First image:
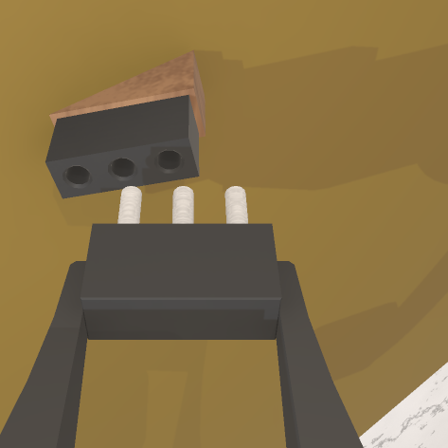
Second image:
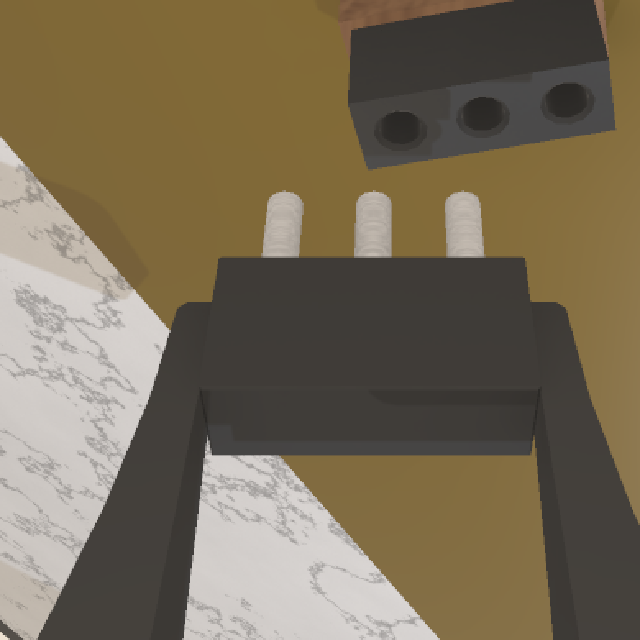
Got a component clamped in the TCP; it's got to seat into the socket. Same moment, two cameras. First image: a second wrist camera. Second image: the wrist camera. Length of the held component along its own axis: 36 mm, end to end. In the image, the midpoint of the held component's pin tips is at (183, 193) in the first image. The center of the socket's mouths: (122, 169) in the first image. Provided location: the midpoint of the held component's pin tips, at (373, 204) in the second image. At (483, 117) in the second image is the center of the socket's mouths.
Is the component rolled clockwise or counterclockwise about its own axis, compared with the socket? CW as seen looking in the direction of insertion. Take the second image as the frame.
clockwise
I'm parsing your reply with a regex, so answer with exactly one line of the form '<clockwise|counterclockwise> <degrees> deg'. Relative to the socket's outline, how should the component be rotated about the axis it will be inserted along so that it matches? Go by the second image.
counterclockwise 12 deg
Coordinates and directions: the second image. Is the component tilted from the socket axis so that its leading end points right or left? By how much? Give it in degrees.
0°
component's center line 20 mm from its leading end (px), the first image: (182, 258)
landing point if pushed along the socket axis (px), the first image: (184, 156)
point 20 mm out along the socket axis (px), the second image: (492, 214)
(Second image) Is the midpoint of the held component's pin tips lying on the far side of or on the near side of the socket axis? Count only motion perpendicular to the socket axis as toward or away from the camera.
far side
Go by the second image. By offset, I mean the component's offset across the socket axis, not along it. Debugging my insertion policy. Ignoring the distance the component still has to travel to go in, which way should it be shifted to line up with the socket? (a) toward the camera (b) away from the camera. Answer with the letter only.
a
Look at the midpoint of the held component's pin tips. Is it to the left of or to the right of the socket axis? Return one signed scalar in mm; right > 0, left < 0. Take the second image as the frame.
-15.7
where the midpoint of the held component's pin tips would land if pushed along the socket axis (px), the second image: (374, 139)
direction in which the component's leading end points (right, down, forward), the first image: [0.00, -0.67, 0.74]
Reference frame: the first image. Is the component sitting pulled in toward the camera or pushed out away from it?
Pulled in toward the camera, 5.7 mm.
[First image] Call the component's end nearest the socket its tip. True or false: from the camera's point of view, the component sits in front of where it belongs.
True
